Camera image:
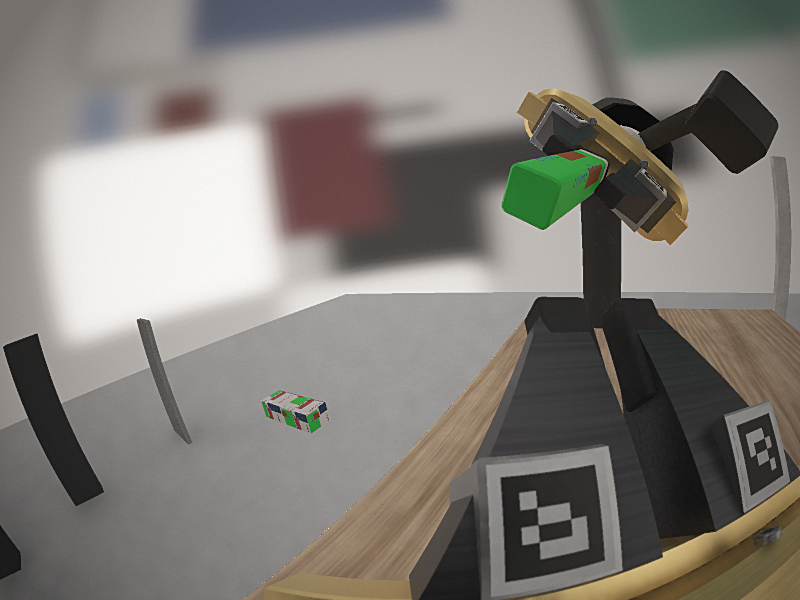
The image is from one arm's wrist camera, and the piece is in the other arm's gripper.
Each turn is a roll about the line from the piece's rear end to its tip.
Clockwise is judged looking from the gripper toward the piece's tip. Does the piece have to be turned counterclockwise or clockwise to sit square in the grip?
counterclockwise

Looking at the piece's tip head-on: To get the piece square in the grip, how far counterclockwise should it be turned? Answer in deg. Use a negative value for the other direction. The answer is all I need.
-17.2

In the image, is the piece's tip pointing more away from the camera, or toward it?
toward

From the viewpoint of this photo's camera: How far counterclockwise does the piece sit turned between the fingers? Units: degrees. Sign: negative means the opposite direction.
17.2

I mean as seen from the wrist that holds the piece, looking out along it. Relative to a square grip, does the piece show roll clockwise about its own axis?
yes
